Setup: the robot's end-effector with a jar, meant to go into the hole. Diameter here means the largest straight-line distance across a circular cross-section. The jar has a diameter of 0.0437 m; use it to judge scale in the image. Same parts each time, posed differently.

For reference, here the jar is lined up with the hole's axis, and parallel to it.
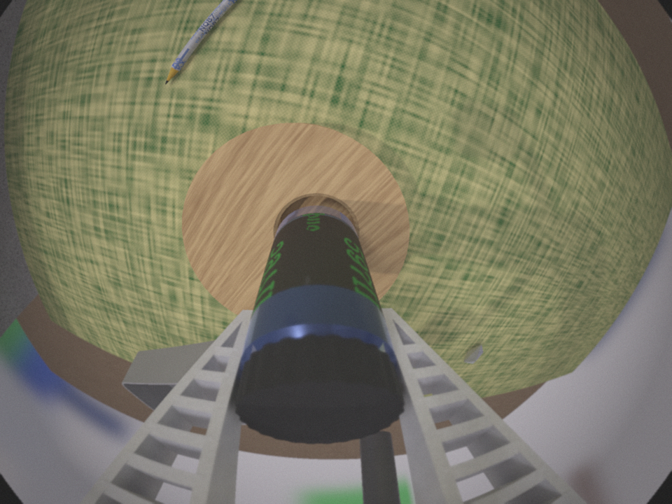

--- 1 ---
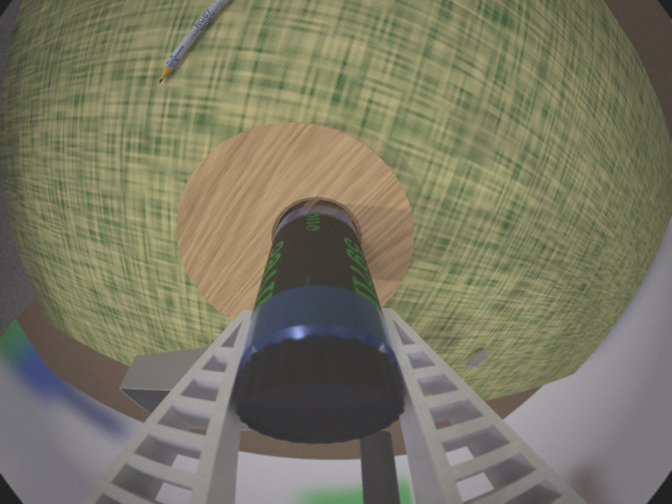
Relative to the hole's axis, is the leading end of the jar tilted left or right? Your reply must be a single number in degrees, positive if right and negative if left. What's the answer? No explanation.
0
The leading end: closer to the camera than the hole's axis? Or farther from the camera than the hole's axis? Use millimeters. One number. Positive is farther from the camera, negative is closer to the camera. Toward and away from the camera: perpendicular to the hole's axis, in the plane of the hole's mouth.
0
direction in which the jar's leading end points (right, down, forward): [-0.07, -0.48, 0.88]

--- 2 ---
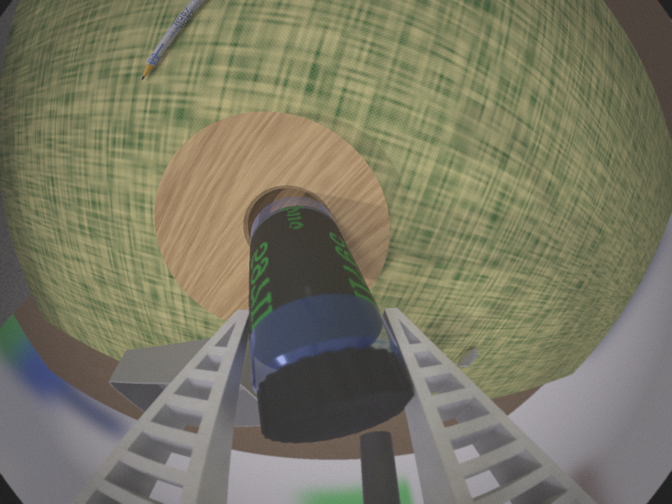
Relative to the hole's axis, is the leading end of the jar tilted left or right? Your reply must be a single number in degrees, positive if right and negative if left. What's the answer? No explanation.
-12
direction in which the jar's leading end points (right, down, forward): [-0.25, -0.56, 0.79]

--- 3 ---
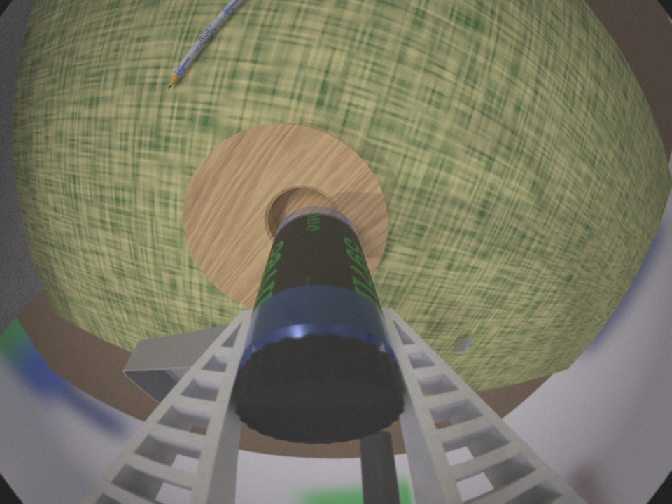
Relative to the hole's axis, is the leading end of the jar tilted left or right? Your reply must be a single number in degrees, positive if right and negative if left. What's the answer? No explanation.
0
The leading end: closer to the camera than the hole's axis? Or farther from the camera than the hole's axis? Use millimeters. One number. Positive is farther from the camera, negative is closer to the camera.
-1
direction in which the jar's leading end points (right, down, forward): [-0.07, -0.47, 0.88]
